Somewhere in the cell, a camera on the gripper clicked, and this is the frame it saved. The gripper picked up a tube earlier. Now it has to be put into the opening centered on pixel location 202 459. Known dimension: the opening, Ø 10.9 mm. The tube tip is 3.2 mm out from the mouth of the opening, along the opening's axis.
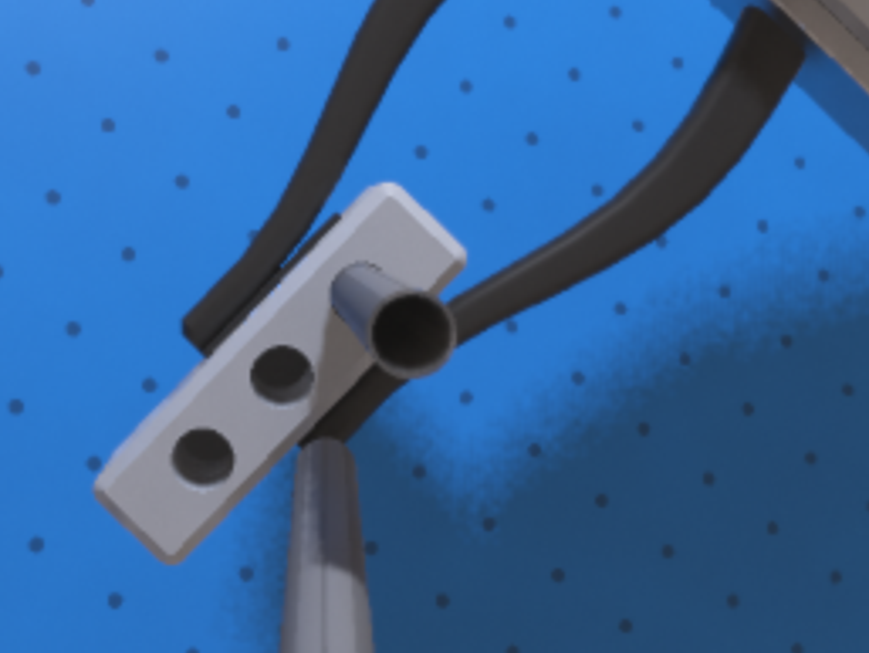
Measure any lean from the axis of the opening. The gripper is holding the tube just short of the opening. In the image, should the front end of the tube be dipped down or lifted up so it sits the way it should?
down
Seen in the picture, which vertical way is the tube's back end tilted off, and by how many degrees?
Down, 3°
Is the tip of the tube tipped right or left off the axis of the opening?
right
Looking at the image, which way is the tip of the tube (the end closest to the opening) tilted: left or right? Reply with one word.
right
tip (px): (325, 467)
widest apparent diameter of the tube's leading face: 60 px
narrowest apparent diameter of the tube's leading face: 59 px
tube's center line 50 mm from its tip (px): (326, 553)
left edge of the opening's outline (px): (170, 459)
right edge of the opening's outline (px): (234, 459)
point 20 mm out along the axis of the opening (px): (197, 481)
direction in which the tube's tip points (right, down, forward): [0.04, -0.07, 1.00]
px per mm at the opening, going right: 5.9
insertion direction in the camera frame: [0.00, -0.02, 1.00]
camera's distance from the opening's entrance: 24.6 cm
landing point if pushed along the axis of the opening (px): (325, 464)
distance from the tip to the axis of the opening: 20.9 mm
